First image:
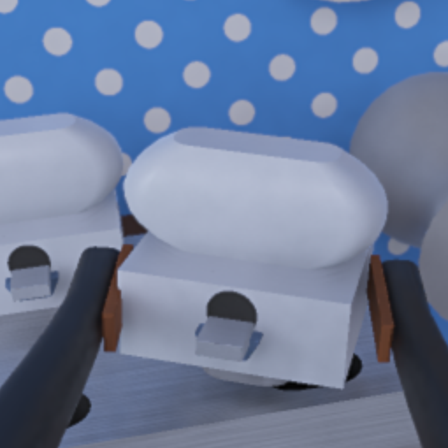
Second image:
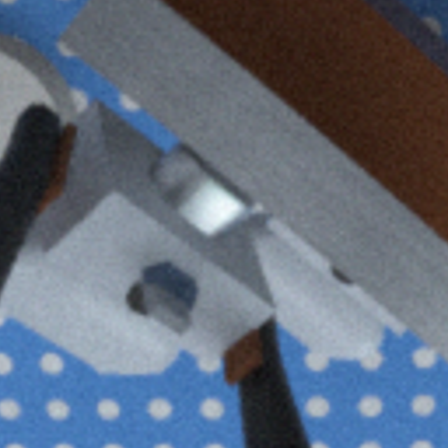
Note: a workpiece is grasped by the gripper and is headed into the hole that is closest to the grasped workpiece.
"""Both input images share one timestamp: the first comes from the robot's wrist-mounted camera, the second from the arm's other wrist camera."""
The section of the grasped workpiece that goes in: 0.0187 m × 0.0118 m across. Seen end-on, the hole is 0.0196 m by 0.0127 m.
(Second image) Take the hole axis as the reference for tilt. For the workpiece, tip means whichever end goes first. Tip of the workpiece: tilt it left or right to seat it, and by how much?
Left by 7°
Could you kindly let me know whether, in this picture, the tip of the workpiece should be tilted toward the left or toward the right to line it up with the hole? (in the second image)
The tip should be tilted toward the left.
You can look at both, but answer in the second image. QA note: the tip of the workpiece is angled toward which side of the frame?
Right
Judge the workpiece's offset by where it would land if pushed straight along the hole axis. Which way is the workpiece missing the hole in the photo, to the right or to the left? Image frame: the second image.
It's missing it to the right.
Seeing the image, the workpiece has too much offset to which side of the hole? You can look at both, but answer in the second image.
The right
